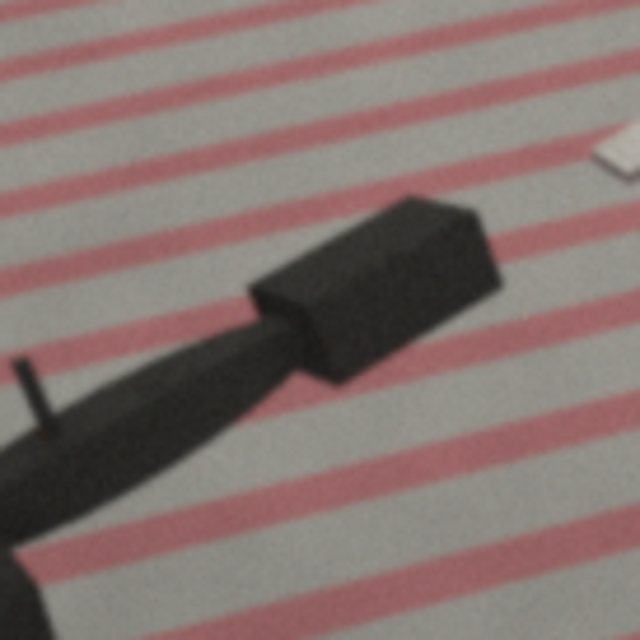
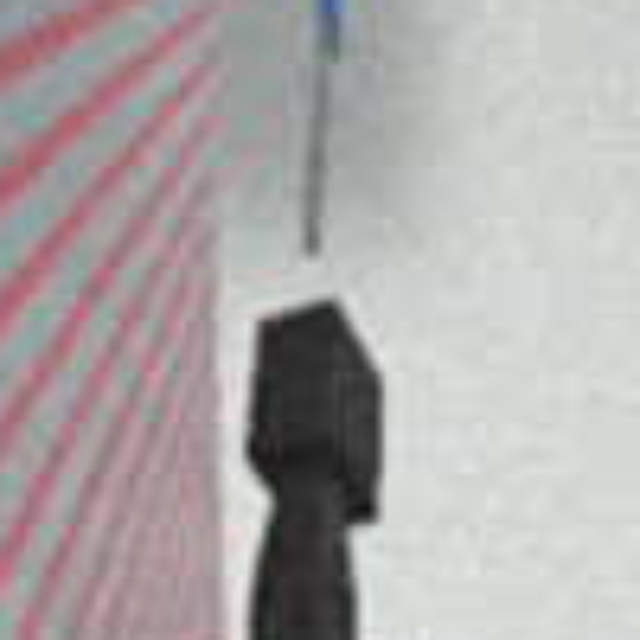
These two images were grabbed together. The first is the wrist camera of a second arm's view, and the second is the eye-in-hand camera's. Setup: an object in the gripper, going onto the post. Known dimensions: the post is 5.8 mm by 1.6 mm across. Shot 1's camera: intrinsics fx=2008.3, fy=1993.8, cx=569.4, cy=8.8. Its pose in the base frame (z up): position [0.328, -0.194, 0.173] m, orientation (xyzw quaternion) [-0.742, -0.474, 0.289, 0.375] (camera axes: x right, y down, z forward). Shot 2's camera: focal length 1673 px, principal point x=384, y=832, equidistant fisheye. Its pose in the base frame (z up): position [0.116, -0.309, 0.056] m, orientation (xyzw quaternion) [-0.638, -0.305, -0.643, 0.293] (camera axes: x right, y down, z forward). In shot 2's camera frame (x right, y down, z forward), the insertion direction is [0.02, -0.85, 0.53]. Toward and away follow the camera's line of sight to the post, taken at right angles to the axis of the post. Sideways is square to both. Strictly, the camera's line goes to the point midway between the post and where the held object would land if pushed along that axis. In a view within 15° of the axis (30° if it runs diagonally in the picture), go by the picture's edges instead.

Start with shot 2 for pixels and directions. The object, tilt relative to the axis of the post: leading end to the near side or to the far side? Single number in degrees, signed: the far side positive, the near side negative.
0

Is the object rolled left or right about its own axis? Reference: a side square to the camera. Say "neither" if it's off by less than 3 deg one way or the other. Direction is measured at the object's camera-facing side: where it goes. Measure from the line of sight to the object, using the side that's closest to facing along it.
Left

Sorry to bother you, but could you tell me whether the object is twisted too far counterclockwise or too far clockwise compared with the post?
Counterclockwise

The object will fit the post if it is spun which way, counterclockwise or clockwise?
clockwise
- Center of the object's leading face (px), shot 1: x=457, y=239
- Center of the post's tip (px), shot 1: x=609, y=167
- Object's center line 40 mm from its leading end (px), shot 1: x=90, y=452
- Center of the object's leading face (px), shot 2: x=321, y=351
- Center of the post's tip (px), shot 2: x=311, y=235
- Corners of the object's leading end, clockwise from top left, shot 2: x=254, y=318, x=336, y=292, x=386, y=384, x=308, y=406
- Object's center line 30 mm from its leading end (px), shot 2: x=307, y=576
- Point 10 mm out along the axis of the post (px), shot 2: x=306, y=293
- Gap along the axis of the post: 19.4 mm
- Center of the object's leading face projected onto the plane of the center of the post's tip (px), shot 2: x=329, y=234
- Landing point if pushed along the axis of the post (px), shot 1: x=608, y=151
